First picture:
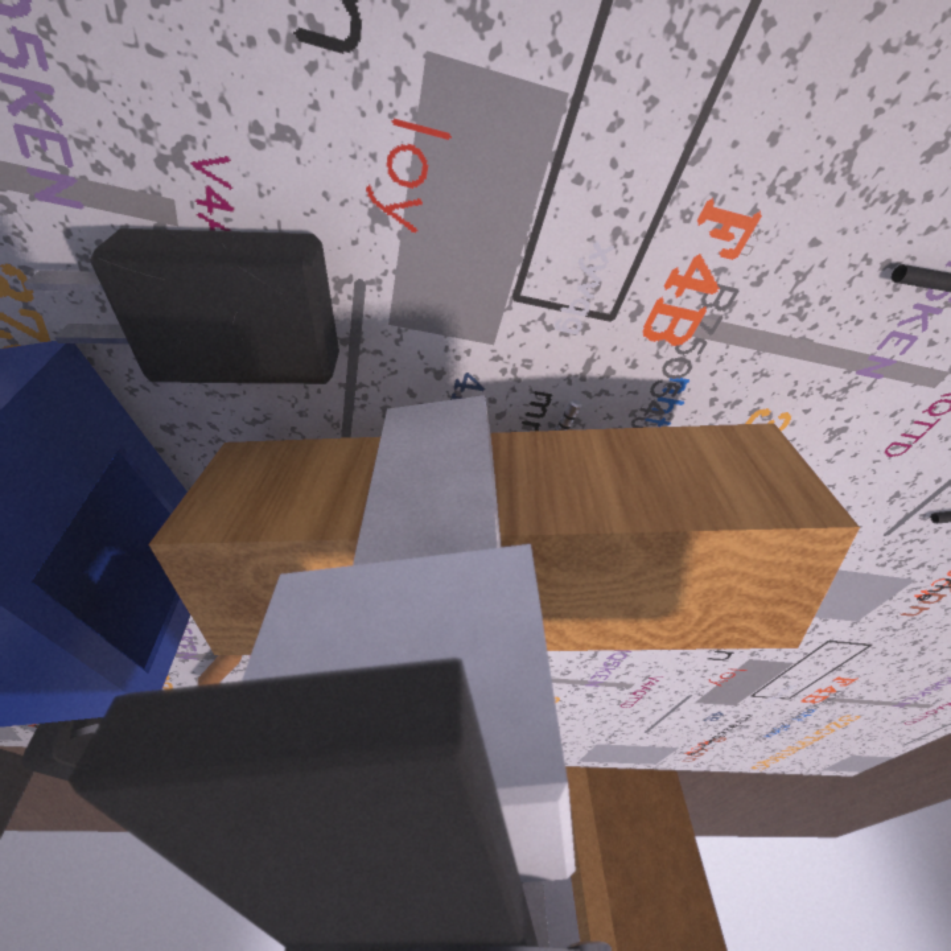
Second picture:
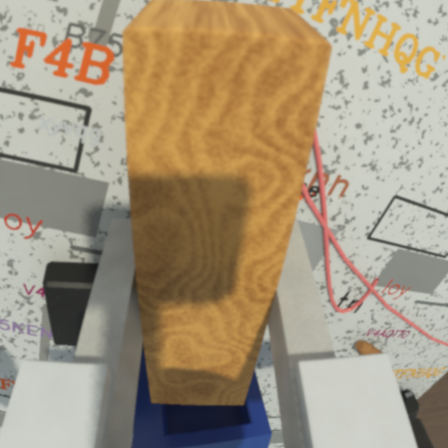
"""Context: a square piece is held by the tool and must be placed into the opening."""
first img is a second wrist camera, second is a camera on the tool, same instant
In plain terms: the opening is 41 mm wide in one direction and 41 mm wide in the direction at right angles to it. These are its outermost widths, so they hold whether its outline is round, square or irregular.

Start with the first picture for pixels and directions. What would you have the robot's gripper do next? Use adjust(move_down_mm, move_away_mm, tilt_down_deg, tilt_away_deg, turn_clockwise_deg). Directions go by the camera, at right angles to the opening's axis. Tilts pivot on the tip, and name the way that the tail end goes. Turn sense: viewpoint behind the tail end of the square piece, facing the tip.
adjust(0.9, 0.1, -5, -1, -8)
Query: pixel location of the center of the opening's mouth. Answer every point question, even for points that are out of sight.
(134, 559)
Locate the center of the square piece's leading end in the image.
(217, 545)
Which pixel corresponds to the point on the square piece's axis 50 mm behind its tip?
(406, 541)
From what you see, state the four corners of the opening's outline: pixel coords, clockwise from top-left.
(121, 450), (199, 545), (147, 668), (36, 581)
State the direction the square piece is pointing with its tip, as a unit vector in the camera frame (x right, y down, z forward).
[-1.00, 0.03, 0.05]
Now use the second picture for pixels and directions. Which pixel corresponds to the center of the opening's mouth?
(201, 392)
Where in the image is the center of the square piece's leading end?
(197, 366)
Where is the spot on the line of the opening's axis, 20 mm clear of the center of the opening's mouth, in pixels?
(199, 371)
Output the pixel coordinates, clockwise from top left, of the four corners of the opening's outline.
(157, 363), (234, 353), (250, 421), (163, 434)
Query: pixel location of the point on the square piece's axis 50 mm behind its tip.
(202, 296)
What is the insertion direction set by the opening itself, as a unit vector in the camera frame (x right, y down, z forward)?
[0.01, 0.80, 0.60]
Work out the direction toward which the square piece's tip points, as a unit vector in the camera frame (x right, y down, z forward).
[-0.08, 0.77, 0.63]
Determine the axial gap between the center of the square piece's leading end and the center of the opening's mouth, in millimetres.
22.8 mm
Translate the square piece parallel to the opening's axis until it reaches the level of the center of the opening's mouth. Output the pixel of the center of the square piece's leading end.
(200, 391)
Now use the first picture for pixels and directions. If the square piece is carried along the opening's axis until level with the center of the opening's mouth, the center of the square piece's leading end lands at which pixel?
(134, 555)
